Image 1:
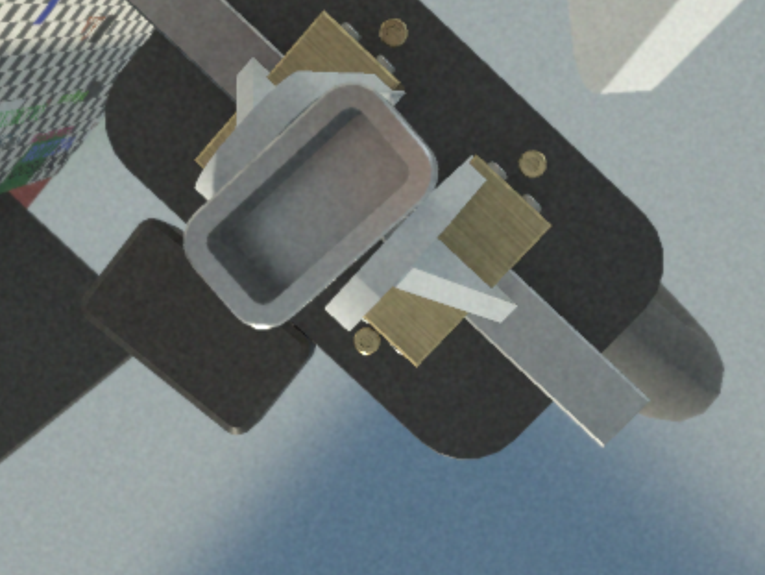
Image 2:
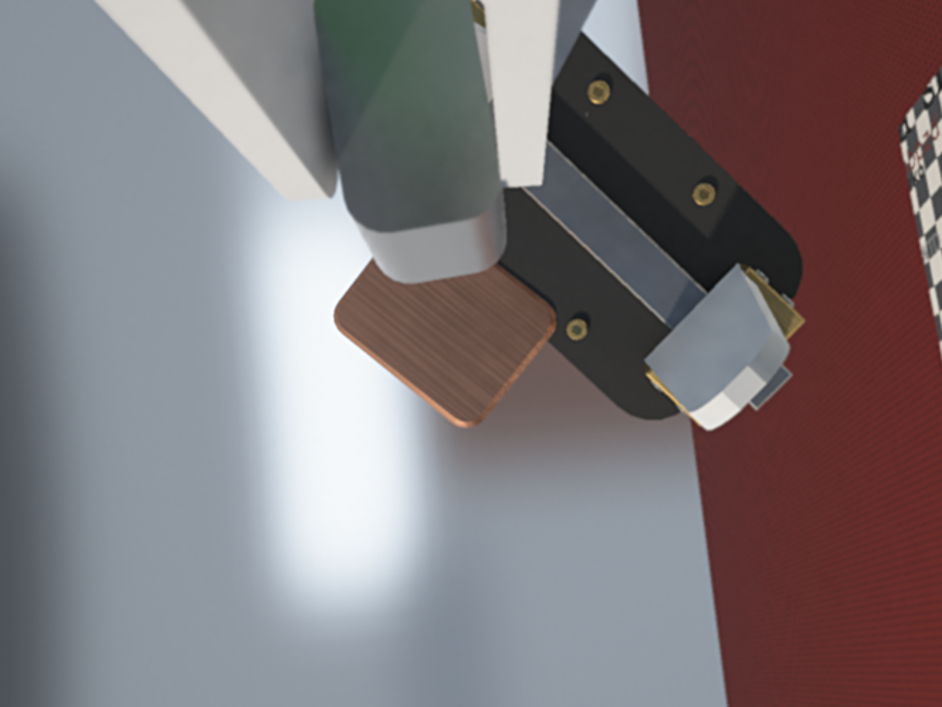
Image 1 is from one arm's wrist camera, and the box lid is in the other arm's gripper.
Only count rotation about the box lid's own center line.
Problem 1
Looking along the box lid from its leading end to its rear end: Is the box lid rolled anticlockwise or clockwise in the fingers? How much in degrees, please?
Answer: 6 degrees clockwise

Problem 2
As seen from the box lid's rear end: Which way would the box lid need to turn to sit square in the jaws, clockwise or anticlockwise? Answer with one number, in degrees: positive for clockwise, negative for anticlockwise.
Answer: 6
